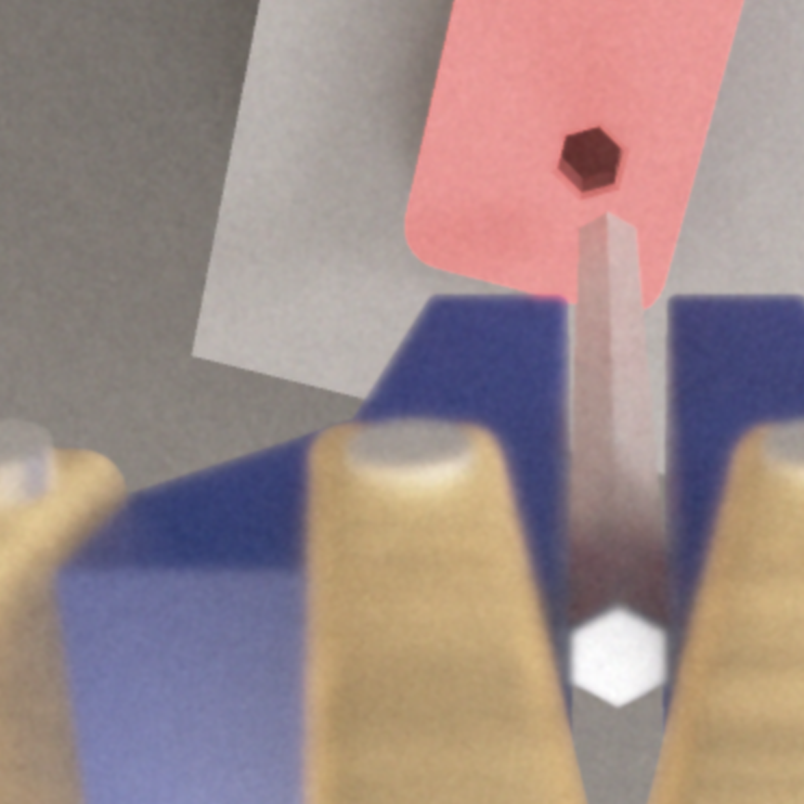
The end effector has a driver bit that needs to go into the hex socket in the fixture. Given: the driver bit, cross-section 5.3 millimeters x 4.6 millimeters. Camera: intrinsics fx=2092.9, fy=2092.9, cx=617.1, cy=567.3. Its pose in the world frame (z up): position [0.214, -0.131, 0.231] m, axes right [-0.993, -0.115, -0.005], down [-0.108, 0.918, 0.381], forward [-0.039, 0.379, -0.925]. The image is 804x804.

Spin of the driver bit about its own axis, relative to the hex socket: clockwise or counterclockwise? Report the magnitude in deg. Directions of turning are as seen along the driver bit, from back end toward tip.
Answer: 15 degrees counterclockwise
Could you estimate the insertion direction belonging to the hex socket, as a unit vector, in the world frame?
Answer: [0.00, 0.00, -1.00]
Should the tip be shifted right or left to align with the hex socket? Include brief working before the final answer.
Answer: Tip at [607, 243], hex socket at [590, 160]
Gap along the axis ≈ 7.2 mm
Pushed straight in, it lands at [608, 222]
Its miss has a component of 17.8 px right
Scale that way ≈ 12.17 px/mm
Offset = 17.8 / 12.17 = 1.5 mm
=> left
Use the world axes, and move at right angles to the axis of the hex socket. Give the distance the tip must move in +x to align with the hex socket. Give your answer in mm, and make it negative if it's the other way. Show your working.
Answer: Move right ≈ -1.5 mm, along [-0.99, -0.11, 0.00]
Move down in the image ≈ -5.1 mm, along [-0.11, 0.99, 0.00]
x: -1.5 × -0.99 + -5.1 × -0.11 = 2.0 mm
=> 2.0
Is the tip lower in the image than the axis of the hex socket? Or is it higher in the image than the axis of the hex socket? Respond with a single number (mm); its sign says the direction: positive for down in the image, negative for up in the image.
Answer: 5.1
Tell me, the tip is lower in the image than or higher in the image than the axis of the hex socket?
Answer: lower
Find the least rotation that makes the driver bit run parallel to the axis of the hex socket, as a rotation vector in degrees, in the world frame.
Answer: [0, 1, 0]
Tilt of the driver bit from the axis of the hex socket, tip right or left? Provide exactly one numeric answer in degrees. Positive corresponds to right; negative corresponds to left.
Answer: -1
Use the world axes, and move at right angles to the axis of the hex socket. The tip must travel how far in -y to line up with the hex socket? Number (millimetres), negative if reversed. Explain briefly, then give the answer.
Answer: Move right ≈ -1.5 mm, along [-0.99, -0.11, 0.00]
Move down in the image ≈ -5.1 mm, along [-0.11, 0.99, 0.00]
y: -1.5 × -0.11 + -5.1 × 0.99 = -4.9 mm
=> 4.9
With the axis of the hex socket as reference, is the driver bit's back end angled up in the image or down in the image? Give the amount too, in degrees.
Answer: 0 degrees
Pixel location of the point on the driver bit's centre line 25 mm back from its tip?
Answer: [609, 330]
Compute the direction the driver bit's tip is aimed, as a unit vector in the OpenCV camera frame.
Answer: [-0.01, -0.38, 0.92]
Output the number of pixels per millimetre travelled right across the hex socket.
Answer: 12.2
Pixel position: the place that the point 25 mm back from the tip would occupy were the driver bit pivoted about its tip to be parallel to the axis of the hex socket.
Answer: [603, 329]
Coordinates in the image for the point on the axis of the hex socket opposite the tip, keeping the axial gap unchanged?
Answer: [588, 179]
